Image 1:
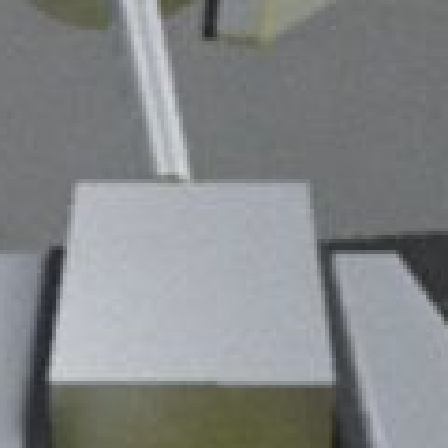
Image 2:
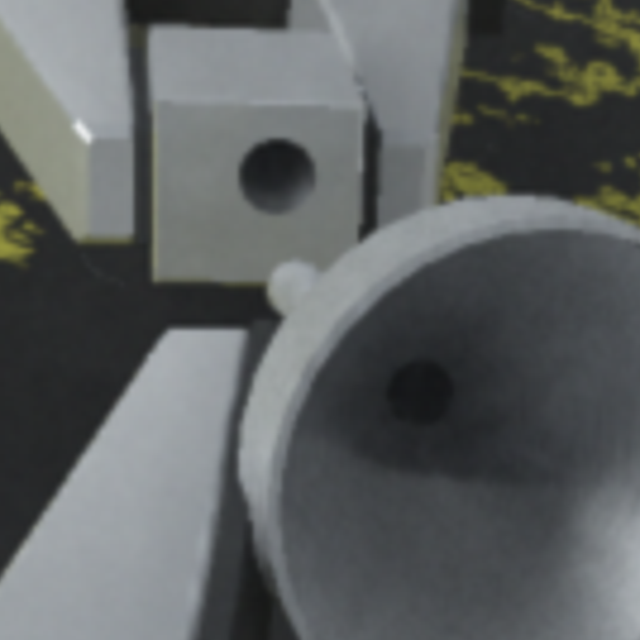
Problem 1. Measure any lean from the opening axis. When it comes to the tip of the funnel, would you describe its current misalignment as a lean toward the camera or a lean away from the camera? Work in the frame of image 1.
Away
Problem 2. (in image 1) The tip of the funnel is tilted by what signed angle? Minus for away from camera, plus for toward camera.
-9°
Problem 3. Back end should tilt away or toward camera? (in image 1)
away
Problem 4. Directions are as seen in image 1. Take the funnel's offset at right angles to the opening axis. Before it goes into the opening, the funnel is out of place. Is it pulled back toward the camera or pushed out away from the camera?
Pushed out
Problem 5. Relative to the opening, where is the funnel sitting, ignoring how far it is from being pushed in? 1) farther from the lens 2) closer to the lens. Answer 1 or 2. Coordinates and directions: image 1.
1
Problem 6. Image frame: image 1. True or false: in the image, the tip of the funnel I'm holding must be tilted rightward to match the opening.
False
